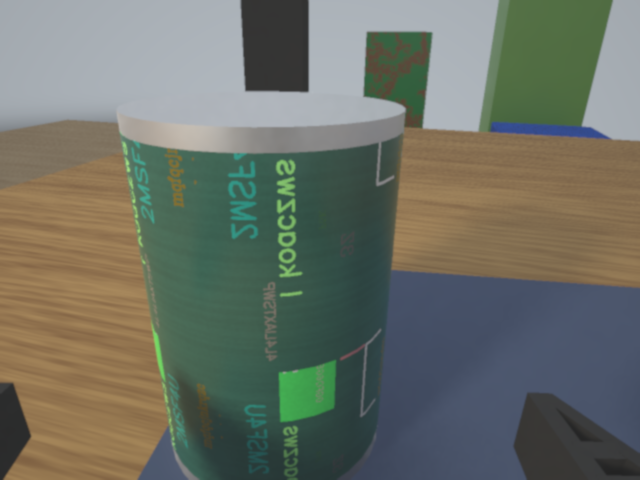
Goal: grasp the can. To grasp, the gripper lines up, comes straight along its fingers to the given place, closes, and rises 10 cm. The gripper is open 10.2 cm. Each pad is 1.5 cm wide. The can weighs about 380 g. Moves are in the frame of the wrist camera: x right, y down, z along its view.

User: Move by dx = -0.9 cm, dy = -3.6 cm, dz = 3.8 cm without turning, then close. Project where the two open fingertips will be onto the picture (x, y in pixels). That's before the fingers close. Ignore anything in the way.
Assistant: [80, 235] and [428, 241]

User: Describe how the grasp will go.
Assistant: It's held firmly, and lifts cleanly.

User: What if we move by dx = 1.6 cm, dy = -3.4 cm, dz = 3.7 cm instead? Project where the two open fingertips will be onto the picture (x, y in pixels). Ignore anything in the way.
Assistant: [164, 243] and [516, 249]

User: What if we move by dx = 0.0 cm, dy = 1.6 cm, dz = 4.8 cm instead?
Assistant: [125, 403] and [450, 410]

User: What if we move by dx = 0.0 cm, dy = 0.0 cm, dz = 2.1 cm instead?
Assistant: [79, 378] and [481, 385]
